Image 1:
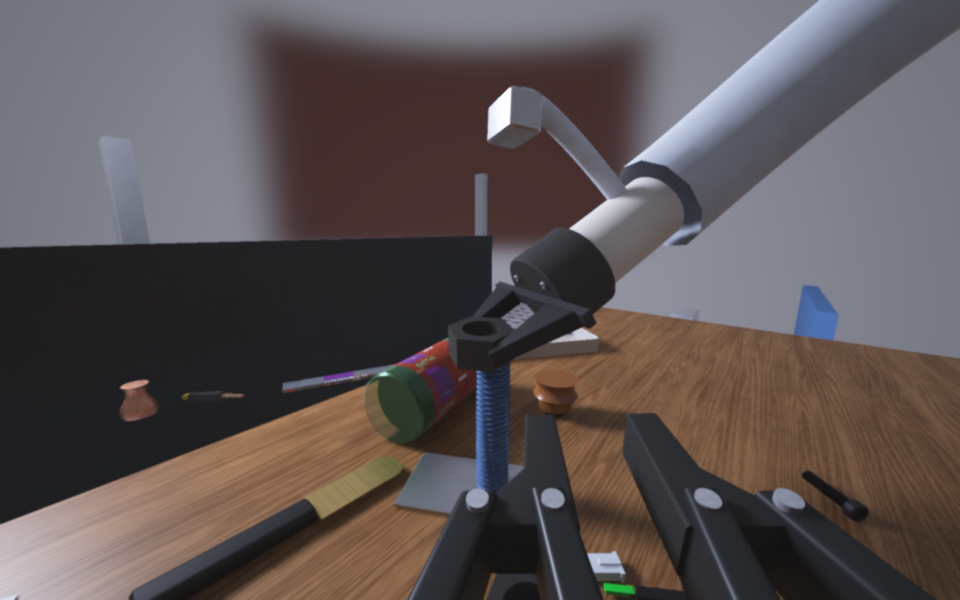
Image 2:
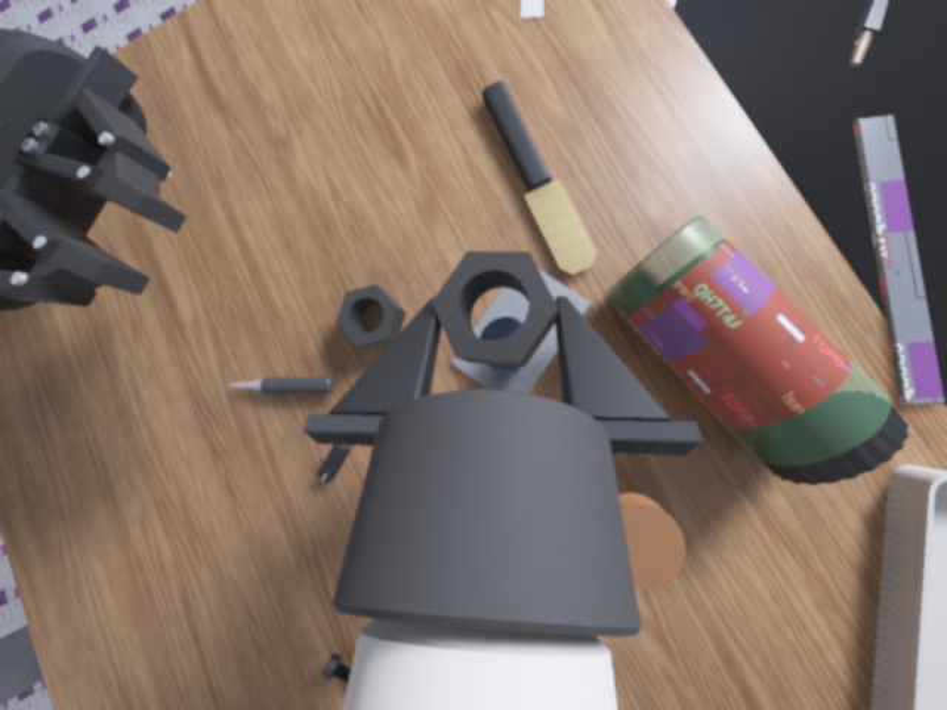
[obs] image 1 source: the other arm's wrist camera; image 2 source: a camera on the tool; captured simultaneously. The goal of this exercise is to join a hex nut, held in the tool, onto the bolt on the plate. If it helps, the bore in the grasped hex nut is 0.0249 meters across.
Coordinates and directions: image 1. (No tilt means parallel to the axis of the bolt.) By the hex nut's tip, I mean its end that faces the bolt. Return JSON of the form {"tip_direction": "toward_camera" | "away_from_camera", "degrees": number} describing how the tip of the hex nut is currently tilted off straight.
{"tip_direction": "away_from_camera", "degrees": 6.8}
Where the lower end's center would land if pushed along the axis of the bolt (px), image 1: x=481, y=364
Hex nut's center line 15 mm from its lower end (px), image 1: x=481, y=335
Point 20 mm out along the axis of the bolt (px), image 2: x=504, y=338
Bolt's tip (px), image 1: x=493, y=361
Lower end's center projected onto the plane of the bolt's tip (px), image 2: x=501, y=319
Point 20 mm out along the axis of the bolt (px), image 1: x=493, y=332
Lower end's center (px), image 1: x=481, y=356
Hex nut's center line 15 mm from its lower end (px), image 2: x=495, y=308
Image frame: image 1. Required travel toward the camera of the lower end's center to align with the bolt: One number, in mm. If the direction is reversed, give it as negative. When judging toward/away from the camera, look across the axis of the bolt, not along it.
-5.8
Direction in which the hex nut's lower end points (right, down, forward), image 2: [0.20, 0.14, 0.97]
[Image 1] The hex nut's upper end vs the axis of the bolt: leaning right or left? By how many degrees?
0.2° left
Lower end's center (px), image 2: x=501, y=317
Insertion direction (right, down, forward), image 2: [0.10, 0.08, 0.99]
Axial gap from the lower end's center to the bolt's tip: 5.4 mm
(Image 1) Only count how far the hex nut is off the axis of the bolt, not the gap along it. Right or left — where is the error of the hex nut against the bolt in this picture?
Left
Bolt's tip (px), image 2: x=506, y=343
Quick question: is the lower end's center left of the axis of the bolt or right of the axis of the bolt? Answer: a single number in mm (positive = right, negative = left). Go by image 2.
-1.8
